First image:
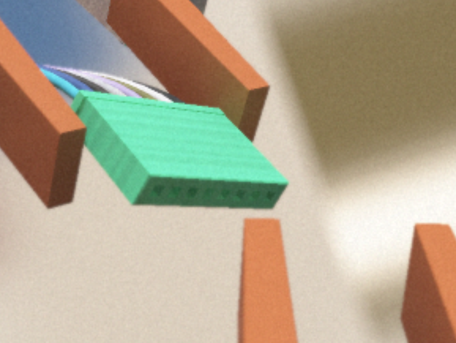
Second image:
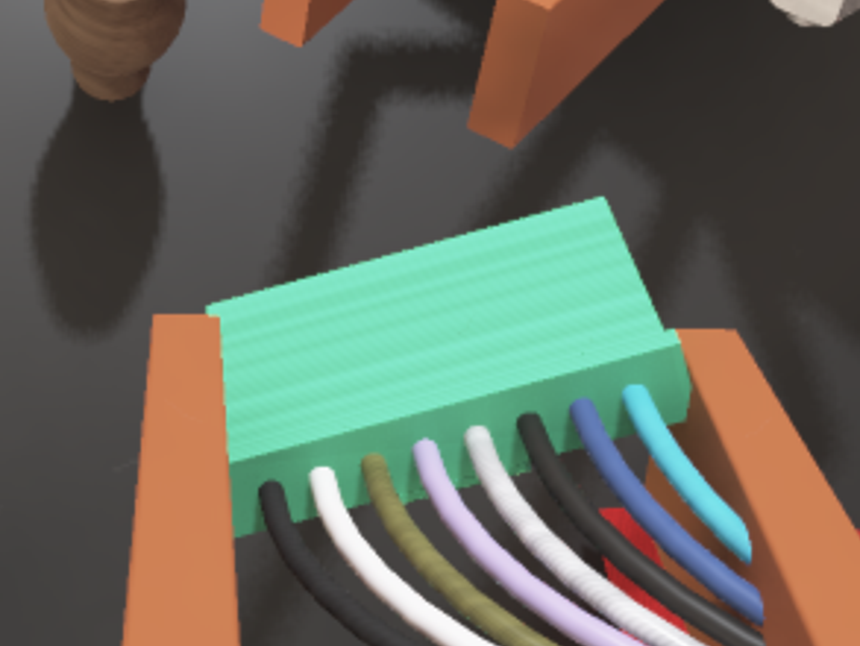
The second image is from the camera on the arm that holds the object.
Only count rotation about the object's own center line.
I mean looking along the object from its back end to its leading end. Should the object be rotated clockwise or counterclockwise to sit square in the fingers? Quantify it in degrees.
clockwise, 20°
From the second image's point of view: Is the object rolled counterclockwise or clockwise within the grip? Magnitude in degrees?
counterclockwise, 20°
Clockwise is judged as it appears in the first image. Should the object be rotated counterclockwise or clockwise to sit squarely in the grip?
counterclockwise
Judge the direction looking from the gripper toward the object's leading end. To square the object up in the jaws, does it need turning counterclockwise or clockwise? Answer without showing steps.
clockwise
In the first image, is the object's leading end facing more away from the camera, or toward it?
toward
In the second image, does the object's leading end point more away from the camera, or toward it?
away
